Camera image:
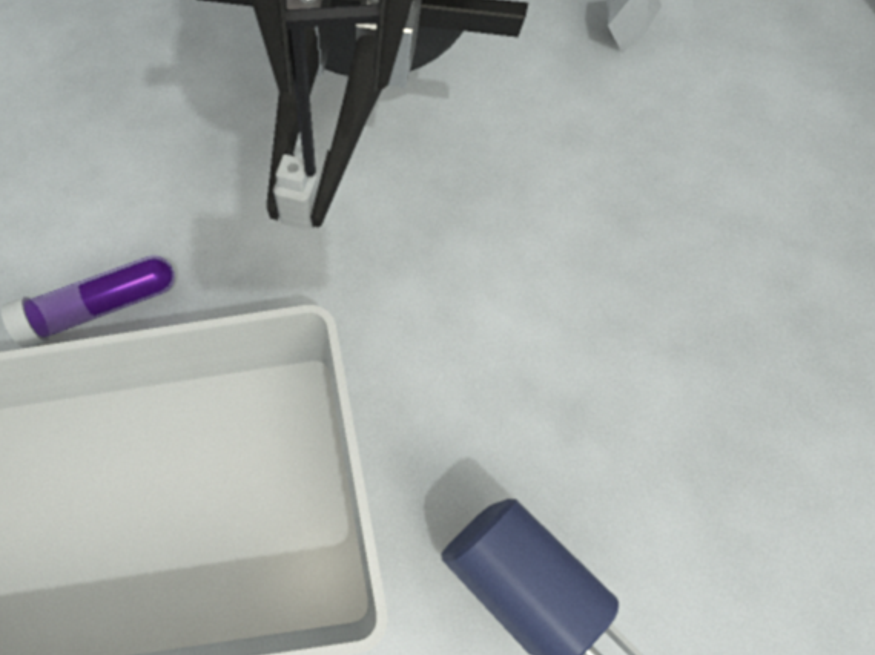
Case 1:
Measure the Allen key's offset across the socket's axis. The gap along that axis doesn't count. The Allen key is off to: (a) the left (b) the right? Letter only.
b
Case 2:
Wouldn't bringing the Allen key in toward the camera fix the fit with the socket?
No
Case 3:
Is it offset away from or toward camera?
Toward
